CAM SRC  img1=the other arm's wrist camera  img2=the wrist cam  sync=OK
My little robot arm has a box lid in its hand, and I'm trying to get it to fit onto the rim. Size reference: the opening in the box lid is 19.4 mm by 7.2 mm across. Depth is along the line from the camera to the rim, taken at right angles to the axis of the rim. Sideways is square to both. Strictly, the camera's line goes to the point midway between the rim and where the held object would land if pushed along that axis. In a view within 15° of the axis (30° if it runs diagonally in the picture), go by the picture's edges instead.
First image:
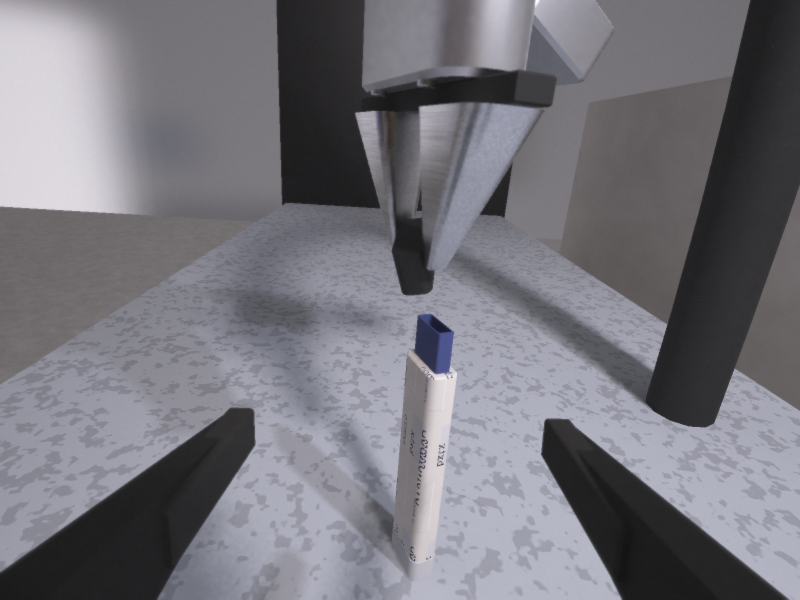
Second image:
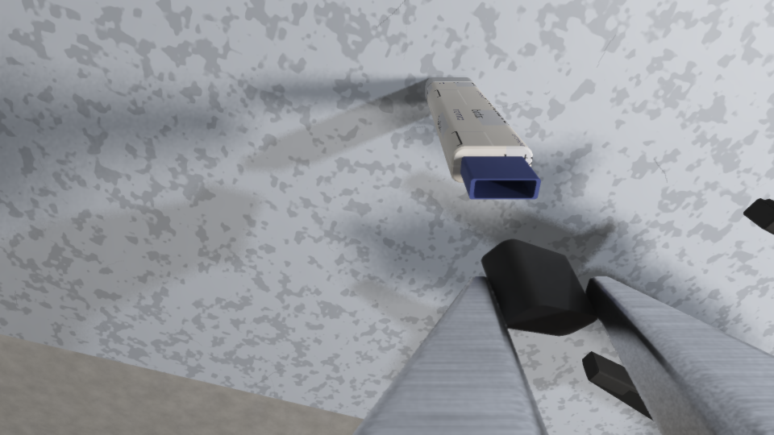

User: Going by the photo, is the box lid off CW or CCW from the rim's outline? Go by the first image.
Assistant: It's off 32° CW.
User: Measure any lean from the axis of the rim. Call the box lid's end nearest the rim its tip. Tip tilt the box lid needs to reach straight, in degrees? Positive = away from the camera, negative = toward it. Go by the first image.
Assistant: -18°
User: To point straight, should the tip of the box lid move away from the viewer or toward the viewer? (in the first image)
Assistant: toward
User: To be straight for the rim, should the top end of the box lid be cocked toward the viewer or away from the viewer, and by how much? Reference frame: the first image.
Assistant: Away from the viewer, 18°
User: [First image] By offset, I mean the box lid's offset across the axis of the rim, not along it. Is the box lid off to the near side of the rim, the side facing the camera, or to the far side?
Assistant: near
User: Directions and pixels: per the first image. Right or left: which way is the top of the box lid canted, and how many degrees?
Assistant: Left, 13 degrees
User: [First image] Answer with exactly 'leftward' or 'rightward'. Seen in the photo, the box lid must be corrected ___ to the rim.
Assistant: rightward
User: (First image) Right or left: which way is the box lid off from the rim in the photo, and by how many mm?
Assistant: Left, 7.0 mm
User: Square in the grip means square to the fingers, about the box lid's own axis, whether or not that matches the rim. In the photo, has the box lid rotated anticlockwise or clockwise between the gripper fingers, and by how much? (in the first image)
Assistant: It has rotated 34° clockwise between the fingers.
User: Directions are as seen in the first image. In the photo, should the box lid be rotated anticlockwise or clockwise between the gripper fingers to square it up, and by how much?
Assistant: It should be rotated 34° anticlockwise between the fingers.
